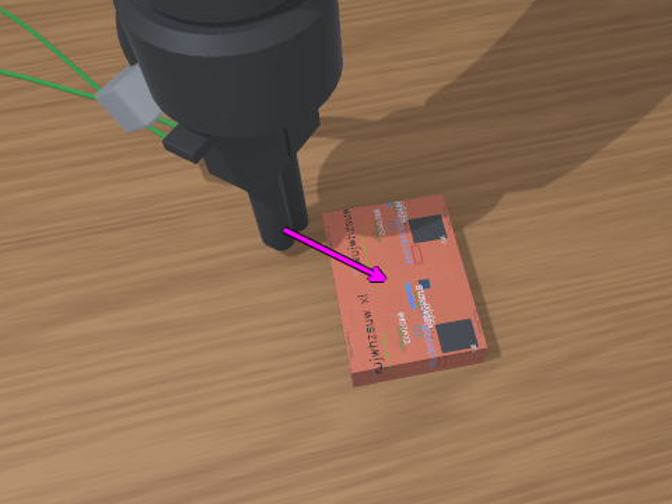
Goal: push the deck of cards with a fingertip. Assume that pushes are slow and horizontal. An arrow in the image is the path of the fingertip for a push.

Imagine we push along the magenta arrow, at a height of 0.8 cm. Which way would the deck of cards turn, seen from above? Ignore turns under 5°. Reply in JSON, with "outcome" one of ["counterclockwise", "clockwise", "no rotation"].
{"outcome": "clockwise"}
